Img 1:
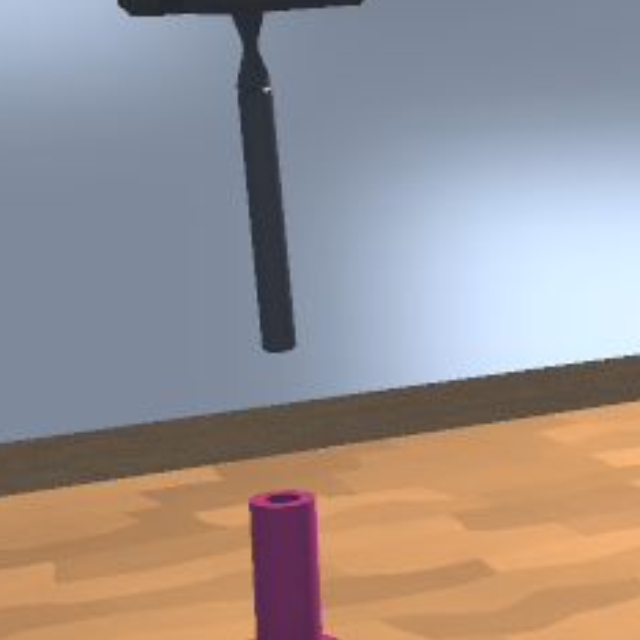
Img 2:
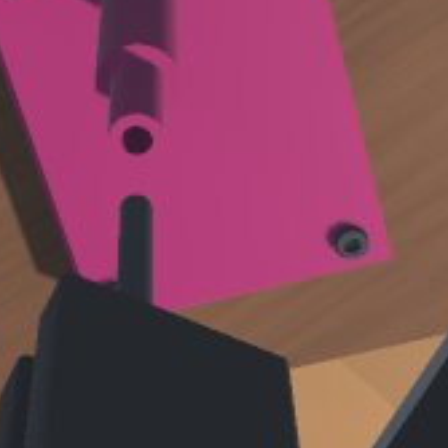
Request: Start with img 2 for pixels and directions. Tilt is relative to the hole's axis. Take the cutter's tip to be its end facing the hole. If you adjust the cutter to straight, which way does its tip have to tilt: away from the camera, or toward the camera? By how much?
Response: Toward the camera, 3 degrees
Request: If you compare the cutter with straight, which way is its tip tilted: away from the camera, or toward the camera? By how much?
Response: Away from the camera, 3 degrees
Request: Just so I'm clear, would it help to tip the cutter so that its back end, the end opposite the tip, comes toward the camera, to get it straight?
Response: No
